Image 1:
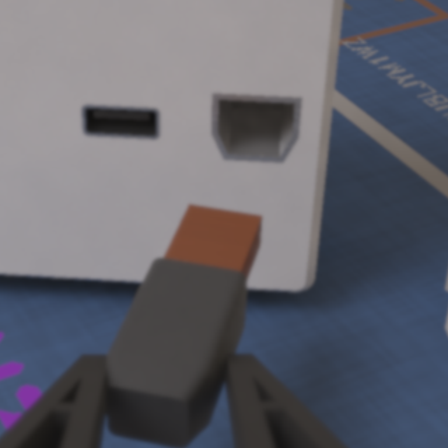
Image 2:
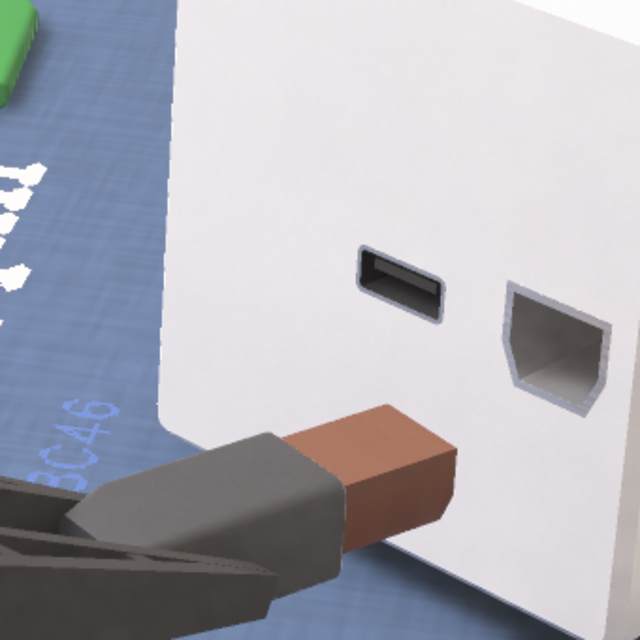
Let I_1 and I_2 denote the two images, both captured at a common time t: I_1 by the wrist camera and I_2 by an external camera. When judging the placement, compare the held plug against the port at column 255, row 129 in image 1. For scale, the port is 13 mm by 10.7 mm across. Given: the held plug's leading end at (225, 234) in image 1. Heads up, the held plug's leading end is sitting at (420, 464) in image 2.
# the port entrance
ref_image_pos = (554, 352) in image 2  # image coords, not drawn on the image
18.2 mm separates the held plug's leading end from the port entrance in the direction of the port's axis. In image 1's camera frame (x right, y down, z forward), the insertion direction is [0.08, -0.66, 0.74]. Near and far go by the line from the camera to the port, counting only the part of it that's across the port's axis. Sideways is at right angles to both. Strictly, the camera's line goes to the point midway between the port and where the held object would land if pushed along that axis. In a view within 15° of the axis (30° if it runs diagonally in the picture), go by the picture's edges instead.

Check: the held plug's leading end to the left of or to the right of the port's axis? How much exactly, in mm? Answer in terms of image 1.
Left, 3.5 mm

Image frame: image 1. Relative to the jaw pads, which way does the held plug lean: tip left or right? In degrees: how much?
Right, 16°

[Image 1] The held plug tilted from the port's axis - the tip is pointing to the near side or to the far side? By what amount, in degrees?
Near side, 1°

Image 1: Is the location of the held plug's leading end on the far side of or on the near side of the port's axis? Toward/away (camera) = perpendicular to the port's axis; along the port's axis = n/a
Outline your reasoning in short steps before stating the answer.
Image 1: tip at (225, 234), port at (255, 129)
Image 2: tip at (420, 464), port at (554, 352)
Let g be the gap along the axis, d the offset away from image 1's camera, and s the offset to the right in image 1
s ≈ -3.5 mm
In image 1 it looks 17.4 mm out along the axis: 0.5 g + 0.87 d + 0.02 s = 17.4
In image 2 it looks 4.8 mm across the axis (down is positive): 0.73 d + 0.68 s = 4.8
Solving: g = 17.8 mm, d = 9.8 mm
So: Far side

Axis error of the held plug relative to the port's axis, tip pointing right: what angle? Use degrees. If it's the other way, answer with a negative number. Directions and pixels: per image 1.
10

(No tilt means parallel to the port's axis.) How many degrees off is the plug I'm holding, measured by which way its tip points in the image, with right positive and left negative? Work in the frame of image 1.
10°
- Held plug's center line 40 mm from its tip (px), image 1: (157, 393)
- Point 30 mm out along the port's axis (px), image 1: (247, 228)
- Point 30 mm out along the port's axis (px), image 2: (384, 434)
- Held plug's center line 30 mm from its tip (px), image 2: (206, 536)
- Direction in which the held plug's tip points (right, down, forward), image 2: [0.79, -0.20, 0.57]
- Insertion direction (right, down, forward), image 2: [0.67, -0.25, 0.70]
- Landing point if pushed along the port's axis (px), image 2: (521, 413)
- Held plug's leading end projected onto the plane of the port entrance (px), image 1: (231, 175)
